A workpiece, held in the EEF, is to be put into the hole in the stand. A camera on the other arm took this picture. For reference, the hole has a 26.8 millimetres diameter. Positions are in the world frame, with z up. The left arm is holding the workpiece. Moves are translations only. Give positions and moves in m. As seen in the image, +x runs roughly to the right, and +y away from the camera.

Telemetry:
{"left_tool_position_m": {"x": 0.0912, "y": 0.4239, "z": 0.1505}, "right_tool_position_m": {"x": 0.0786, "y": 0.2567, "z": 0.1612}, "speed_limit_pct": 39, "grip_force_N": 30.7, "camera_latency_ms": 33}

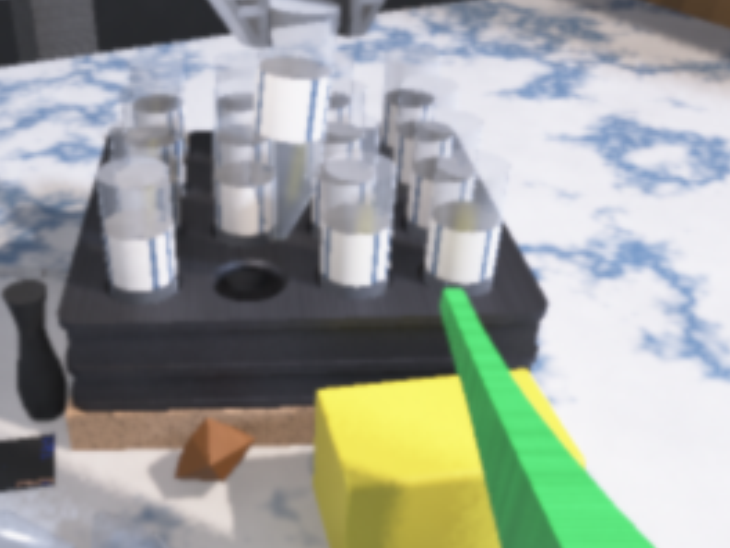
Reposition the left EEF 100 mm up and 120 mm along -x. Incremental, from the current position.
{"x": -0.1200, "y": 0.0000, "z": 0.1000}
